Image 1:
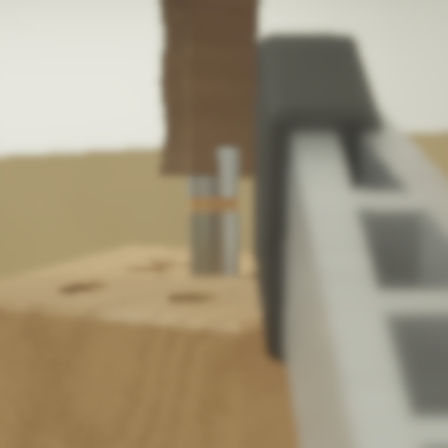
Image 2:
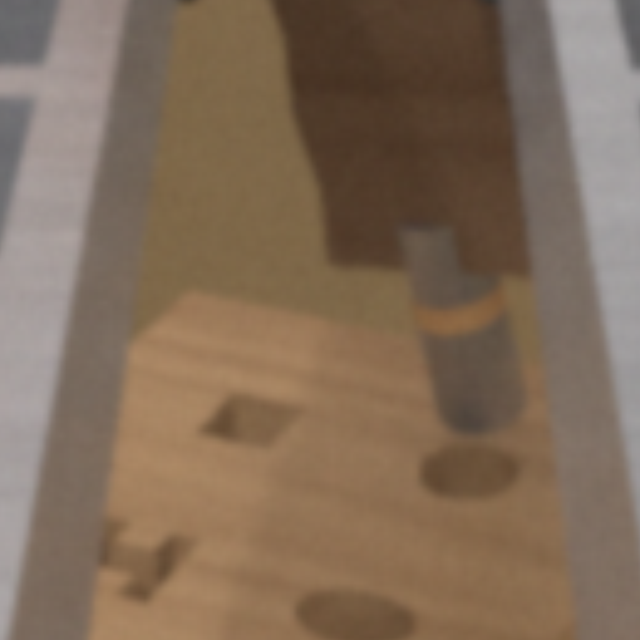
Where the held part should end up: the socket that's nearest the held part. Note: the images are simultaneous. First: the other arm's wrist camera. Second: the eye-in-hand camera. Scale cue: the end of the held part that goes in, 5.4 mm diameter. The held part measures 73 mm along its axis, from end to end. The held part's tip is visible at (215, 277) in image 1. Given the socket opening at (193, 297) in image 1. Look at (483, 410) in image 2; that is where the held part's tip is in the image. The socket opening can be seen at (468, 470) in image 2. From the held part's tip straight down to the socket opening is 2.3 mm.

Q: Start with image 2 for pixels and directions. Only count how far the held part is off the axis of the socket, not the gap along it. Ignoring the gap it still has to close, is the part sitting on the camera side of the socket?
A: No
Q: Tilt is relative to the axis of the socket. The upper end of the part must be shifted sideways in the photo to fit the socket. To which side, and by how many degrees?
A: Right, 9°
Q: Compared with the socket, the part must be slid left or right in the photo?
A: Left
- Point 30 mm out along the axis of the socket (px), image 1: (179, 12)
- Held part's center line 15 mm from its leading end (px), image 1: (212, 133)
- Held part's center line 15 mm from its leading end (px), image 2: (431, 182)
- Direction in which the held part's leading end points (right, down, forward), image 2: [0.21, 0.94, 0.28]
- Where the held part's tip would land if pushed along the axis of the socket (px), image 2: (484, 444)
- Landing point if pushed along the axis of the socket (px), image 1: (215, 298)
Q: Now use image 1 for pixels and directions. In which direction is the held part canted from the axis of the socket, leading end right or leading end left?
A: Left
